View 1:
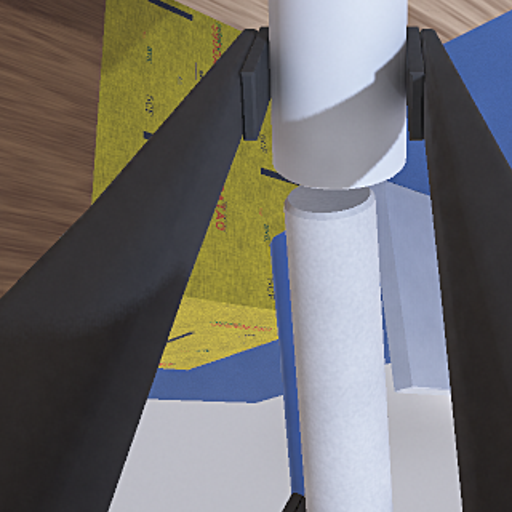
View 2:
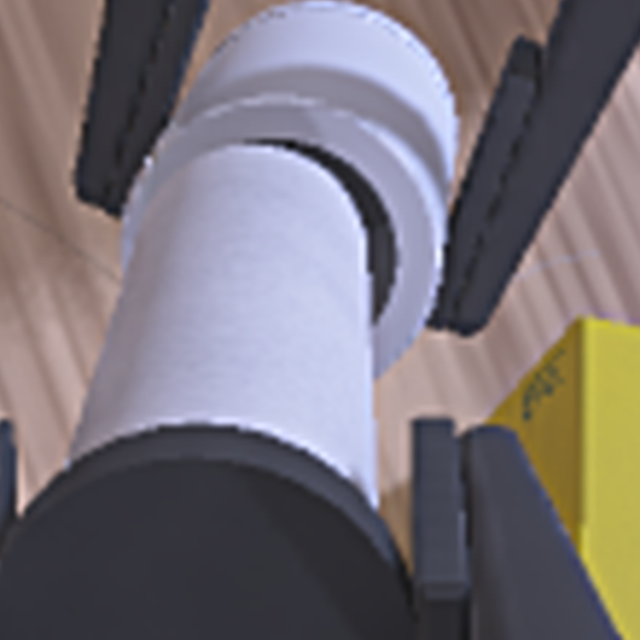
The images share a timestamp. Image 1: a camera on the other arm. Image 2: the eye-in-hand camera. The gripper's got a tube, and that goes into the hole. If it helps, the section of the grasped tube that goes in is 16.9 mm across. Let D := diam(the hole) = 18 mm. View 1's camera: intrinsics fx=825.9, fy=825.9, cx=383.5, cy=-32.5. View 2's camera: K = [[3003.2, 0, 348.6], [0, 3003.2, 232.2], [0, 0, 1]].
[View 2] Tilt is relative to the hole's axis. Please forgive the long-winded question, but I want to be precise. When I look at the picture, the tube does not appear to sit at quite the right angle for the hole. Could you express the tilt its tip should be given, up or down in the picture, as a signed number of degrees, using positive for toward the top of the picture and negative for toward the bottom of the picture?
+2°
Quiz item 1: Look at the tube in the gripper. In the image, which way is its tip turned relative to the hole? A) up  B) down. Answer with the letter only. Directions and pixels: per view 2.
B
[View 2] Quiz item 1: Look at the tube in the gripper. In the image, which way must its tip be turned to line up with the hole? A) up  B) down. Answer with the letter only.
A
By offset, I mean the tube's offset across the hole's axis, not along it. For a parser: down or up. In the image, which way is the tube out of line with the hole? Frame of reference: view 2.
up
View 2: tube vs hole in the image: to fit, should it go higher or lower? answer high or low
low
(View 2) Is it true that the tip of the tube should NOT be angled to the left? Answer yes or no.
yes
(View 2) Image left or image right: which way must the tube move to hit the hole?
Image right
